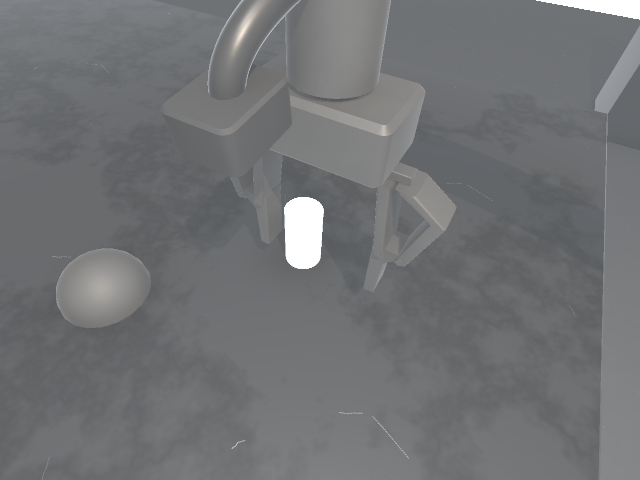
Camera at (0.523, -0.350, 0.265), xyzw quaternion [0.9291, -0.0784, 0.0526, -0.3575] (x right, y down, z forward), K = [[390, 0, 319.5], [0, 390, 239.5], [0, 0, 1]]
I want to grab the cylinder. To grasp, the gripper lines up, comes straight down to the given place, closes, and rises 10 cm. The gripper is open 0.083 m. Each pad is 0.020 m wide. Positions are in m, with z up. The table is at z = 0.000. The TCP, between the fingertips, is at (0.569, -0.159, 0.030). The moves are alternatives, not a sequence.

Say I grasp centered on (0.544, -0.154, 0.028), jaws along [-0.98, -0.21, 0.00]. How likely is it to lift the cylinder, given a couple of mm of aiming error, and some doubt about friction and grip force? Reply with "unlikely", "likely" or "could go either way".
unlikely

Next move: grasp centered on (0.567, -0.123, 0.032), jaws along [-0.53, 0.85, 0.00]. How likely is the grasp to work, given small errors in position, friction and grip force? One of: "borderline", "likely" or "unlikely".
likely

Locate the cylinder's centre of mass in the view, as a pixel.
(303, 234)

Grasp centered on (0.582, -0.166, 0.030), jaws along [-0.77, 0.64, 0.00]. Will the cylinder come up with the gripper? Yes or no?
No

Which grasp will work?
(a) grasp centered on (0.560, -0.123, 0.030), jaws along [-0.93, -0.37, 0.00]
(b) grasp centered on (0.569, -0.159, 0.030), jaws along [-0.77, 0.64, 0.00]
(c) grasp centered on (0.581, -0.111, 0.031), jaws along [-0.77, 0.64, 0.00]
(a)

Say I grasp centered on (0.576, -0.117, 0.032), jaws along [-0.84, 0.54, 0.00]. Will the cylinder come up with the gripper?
No.

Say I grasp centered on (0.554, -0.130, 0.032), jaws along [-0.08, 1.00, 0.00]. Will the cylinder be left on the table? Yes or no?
No

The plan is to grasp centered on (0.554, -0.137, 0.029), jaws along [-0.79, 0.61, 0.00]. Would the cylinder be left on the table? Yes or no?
No

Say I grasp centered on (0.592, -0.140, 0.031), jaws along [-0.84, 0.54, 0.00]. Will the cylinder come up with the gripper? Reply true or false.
false

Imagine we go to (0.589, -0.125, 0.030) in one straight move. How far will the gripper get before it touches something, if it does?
All the way

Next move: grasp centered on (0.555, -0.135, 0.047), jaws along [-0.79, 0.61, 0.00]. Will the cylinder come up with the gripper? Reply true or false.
true

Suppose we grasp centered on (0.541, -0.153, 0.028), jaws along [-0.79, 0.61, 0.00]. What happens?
The fingers miss it, and close on air.

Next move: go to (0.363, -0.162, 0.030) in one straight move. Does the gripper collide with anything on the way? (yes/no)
yes

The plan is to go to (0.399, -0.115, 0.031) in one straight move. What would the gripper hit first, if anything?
Nothing
